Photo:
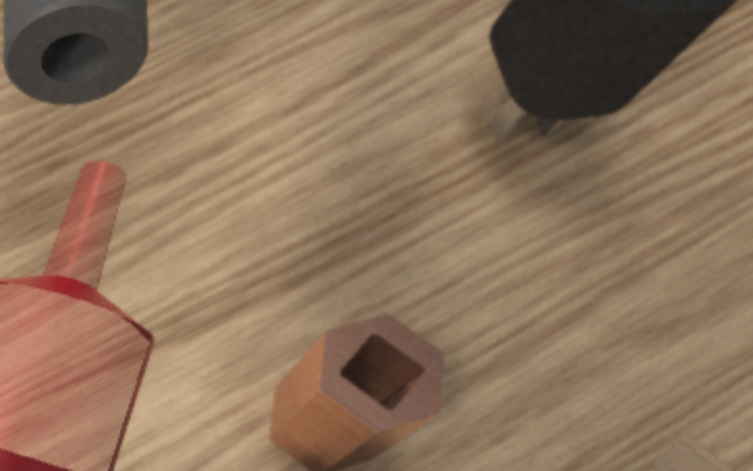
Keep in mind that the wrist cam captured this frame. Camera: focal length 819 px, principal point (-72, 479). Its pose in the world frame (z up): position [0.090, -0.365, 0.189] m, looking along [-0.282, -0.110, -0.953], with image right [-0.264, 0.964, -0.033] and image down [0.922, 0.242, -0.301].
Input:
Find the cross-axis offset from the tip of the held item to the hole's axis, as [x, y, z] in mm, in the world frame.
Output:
[0.7, -2.5, 0.8]
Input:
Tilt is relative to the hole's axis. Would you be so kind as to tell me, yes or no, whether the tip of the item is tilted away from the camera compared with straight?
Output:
No
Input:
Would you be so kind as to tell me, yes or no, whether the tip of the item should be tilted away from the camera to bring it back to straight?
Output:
Yes
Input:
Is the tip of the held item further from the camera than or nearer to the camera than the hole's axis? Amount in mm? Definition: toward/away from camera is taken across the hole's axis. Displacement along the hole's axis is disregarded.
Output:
further, 1 mm
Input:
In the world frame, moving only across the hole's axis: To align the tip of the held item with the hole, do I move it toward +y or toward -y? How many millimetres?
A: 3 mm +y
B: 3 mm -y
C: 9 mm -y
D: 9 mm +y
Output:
B
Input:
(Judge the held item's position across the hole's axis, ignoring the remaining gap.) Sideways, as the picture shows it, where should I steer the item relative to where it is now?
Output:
Further left
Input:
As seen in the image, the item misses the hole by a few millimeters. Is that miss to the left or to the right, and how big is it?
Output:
To the right, 2 mm
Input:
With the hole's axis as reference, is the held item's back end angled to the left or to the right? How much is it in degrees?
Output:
left, 19.0°
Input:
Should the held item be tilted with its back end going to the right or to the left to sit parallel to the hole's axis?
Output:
right
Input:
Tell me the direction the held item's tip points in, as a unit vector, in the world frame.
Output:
[-0.95, 0.06, 0.32]
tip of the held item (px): (104, 170)
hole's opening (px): (75, 59)
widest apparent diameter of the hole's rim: 69 px
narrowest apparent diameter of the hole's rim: 49 px
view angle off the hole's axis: 49.5°
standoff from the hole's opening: 11 mm
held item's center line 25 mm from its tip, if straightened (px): (113, 430)
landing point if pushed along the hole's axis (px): (101, 65)
